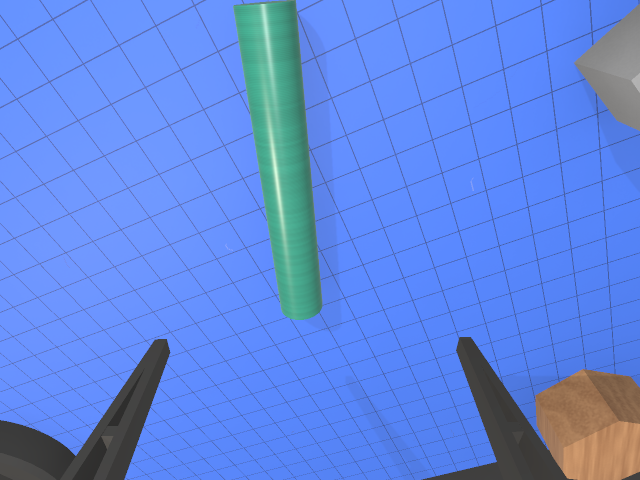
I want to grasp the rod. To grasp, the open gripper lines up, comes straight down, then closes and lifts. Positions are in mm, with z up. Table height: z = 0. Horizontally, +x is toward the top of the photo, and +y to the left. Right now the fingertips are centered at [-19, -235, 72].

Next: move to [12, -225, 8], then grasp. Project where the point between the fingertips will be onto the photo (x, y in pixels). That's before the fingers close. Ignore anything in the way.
[285, 143]

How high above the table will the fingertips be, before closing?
8 mm

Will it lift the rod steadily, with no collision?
Yes.
